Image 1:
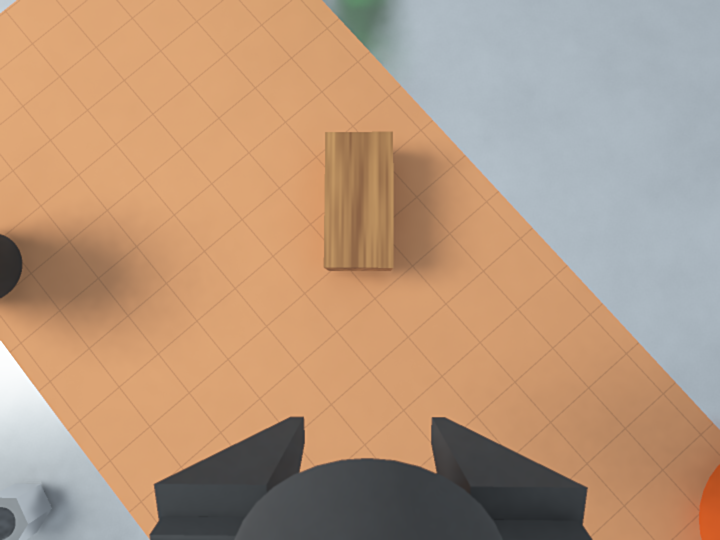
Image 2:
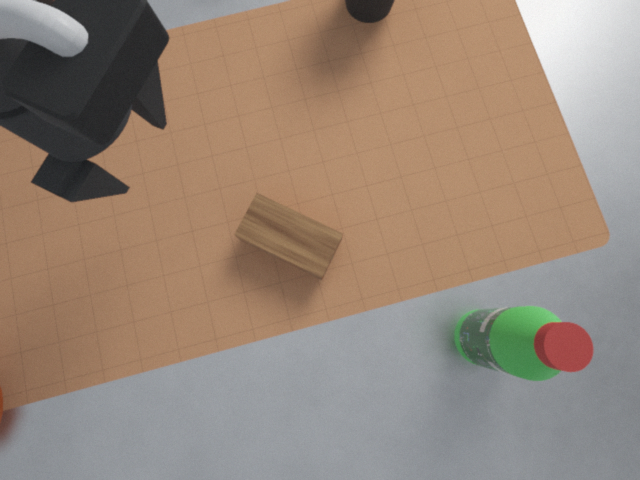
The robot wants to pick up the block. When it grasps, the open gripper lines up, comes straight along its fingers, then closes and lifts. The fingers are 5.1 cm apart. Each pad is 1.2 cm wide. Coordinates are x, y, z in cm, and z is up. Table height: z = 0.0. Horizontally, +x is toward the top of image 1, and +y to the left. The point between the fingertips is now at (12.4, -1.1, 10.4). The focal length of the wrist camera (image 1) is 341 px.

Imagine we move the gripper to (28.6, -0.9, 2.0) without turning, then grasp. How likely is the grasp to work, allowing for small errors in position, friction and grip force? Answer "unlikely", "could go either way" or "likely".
could go either way

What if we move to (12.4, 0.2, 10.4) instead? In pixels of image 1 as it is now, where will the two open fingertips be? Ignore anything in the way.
(272, 428) and (398, 429)

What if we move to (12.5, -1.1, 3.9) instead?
(324, 385) and (410, 385)
